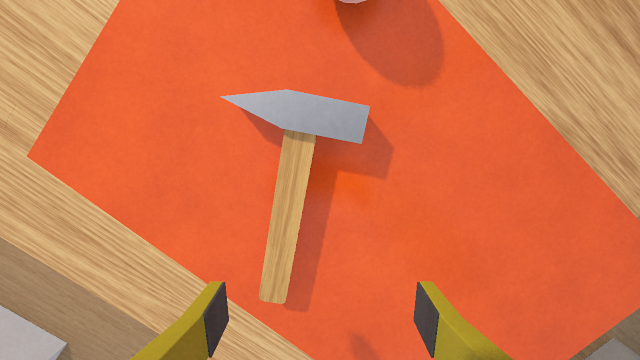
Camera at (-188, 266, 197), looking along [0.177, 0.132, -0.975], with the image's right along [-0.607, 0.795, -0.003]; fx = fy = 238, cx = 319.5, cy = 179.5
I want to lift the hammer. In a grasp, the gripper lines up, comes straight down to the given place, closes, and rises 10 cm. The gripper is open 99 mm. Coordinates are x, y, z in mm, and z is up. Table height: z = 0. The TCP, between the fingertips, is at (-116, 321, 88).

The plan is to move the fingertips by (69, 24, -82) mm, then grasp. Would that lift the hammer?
No

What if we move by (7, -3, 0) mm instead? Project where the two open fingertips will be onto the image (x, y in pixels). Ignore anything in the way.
(216, 306) and (401, 306)

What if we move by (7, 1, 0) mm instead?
(221, 311) and (407, 311)
